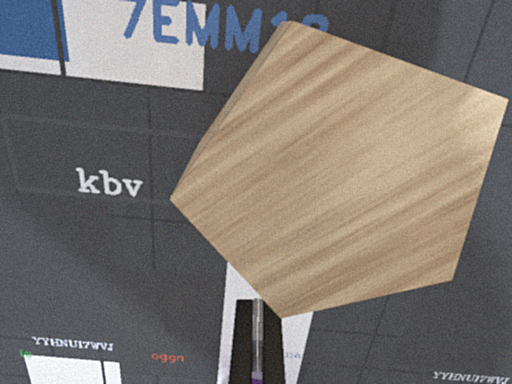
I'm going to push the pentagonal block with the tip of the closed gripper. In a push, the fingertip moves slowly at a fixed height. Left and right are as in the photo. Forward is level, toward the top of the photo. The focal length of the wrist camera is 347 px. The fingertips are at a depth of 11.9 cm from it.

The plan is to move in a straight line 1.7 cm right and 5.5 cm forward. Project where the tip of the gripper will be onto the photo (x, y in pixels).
[319, 164]

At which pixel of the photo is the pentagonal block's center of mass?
[323, 166]

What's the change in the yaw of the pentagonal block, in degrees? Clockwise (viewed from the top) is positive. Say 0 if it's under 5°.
0

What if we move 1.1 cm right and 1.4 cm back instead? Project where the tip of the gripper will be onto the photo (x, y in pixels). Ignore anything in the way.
[288, 342]
